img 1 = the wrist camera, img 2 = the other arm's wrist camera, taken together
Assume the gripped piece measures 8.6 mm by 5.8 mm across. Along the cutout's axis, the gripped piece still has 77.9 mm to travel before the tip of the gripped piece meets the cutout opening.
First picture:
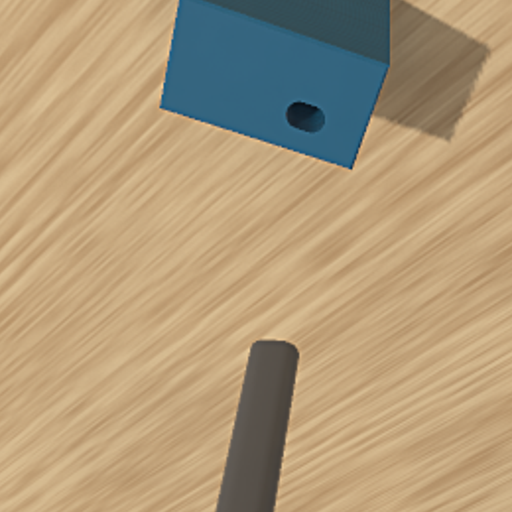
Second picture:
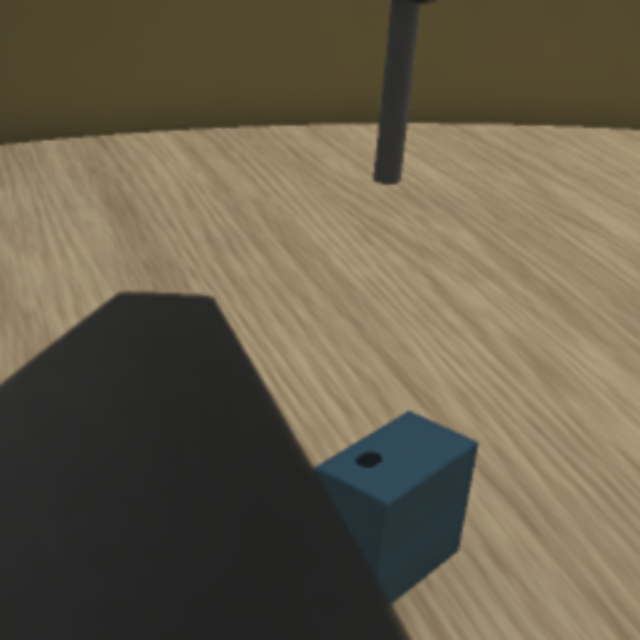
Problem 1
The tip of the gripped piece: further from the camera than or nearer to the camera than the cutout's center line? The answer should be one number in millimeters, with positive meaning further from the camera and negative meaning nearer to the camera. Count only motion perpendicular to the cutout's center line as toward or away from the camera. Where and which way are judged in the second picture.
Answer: +2.0
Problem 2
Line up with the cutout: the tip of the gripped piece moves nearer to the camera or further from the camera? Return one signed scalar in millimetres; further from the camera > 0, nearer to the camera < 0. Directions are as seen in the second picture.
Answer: -2.0
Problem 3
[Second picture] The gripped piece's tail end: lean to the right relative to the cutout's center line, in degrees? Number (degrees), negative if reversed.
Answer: +1
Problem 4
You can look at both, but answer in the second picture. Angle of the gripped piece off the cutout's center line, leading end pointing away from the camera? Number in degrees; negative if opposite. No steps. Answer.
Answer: -2
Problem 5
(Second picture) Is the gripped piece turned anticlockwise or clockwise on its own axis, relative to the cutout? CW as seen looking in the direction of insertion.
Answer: anticlockwise
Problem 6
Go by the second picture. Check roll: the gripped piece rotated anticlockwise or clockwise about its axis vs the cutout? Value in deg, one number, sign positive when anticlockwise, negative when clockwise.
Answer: +15
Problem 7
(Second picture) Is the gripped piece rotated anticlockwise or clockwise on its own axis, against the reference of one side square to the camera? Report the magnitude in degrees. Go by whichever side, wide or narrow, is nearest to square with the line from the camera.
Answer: Hard to tell from this view: somewhere between 34° clockwise and 2° clockwise. A closer look or another angle would help.
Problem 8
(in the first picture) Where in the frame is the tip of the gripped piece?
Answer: (274, 353)
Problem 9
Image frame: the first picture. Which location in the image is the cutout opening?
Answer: (305, 117)
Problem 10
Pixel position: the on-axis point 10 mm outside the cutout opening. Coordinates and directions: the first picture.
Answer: (302, 139)
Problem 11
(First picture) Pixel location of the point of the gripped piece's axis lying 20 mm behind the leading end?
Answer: (259, 433)
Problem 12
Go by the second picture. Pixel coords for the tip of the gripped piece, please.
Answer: (386, 180)
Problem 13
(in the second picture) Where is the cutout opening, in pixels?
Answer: (369, 459)
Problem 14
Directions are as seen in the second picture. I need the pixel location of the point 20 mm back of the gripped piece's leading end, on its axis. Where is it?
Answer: (395, 99)
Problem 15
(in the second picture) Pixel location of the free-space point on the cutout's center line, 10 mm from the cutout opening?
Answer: (372, 428)
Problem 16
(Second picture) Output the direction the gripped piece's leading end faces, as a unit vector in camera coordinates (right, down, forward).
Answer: [-0.05, 0.81, 0.59]
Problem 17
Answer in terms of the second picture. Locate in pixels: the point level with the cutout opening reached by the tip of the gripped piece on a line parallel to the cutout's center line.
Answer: (359, 454)
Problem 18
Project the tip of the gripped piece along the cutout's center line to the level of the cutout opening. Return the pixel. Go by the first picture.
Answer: (300, 131)
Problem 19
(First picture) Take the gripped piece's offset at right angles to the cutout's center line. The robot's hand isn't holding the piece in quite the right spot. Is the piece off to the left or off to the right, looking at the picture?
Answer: It's off to the left.
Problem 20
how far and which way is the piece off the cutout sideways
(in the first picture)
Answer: 0.7 mm left
